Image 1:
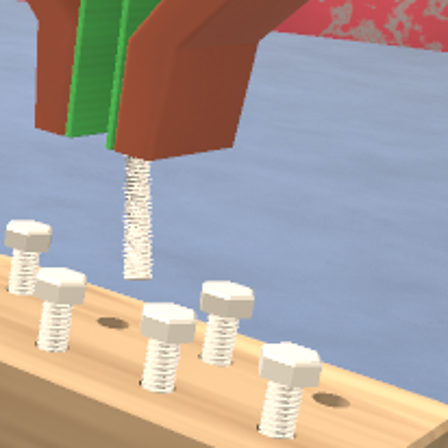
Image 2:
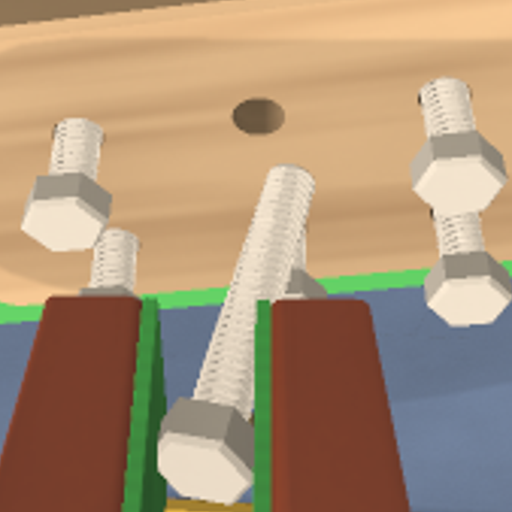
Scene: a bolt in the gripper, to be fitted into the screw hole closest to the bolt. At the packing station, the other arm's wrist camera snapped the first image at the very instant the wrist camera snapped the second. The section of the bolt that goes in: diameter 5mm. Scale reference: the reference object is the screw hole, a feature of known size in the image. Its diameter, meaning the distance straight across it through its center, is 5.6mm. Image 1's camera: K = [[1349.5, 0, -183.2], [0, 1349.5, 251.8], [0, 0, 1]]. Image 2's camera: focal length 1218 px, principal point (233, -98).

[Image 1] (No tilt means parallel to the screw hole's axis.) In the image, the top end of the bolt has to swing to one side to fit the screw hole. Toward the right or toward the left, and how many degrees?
Toward the right, 9°
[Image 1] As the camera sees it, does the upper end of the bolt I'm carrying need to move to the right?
Yes
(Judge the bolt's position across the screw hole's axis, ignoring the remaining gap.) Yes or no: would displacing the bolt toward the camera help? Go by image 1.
No
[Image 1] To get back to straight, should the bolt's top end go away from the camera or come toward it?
Toward
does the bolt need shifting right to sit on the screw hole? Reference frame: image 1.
no
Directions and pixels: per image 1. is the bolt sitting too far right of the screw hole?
yes
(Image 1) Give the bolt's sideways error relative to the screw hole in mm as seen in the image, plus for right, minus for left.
+2.8 mm
